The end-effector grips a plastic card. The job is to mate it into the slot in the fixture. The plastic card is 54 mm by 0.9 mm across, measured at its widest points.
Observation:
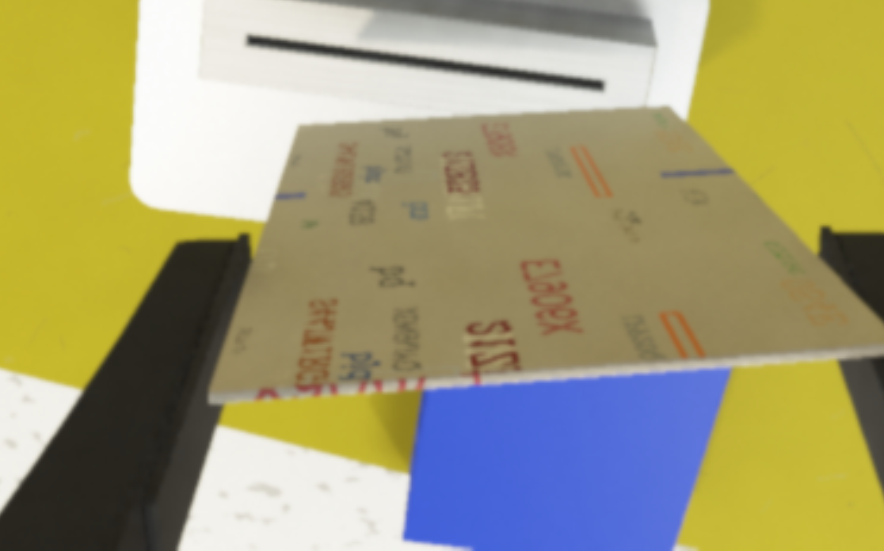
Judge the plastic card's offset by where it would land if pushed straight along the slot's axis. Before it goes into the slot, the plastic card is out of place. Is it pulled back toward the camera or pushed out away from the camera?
Pushed out
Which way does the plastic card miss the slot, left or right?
right
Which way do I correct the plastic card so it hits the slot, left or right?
left
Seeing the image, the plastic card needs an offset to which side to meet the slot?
The left
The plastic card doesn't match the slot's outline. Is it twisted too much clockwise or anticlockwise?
anticlockwise
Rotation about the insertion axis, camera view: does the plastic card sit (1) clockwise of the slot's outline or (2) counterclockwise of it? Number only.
2
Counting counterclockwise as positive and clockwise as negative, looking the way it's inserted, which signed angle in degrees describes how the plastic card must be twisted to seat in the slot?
-9°
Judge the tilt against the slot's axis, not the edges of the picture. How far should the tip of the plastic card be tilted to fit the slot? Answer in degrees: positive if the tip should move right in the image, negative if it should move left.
+4°
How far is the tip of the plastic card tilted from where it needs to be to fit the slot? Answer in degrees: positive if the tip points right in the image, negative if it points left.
-4°
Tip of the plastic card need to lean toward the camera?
Yes
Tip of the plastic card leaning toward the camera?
No
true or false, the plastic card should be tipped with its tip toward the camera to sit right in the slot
true
